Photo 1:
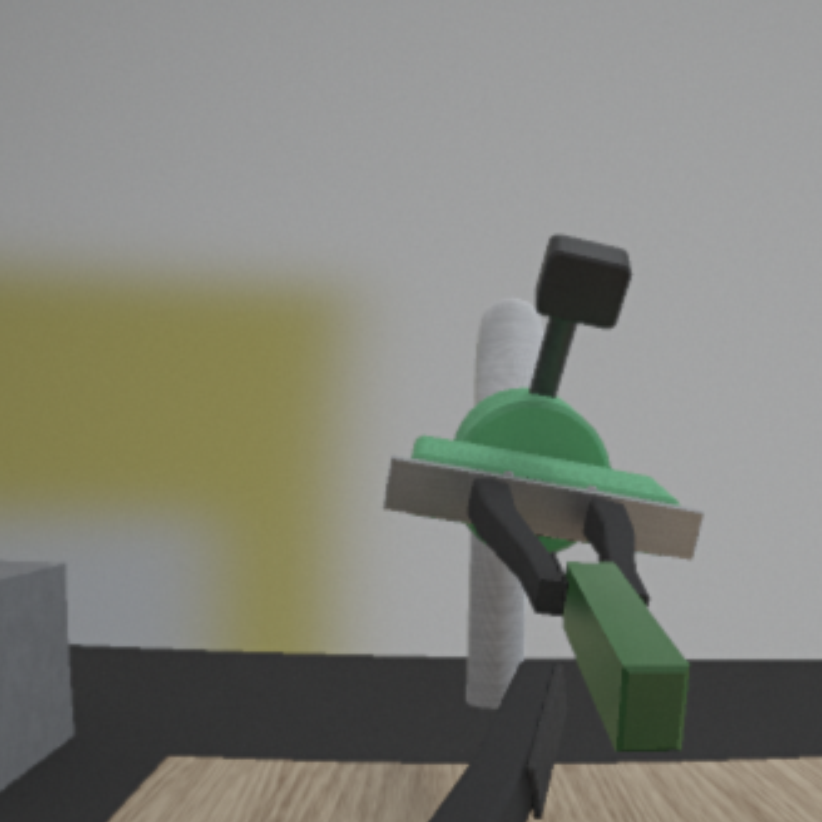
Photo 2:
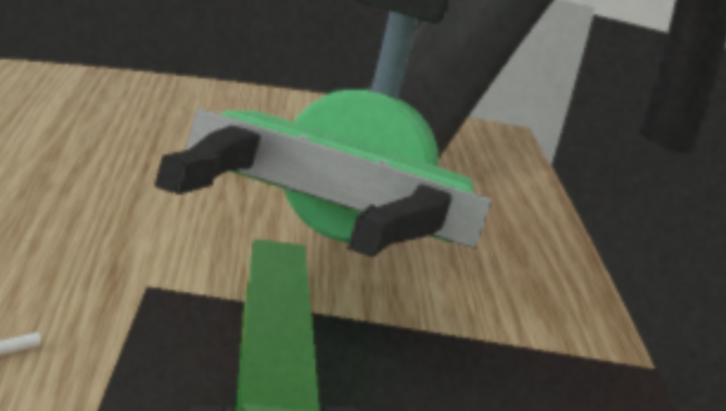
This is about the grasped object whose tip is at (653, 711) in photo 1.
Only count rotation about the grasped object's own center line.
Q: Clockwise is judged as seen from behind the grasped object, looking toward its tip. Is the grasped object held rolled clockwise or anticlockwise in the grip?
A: clockwise
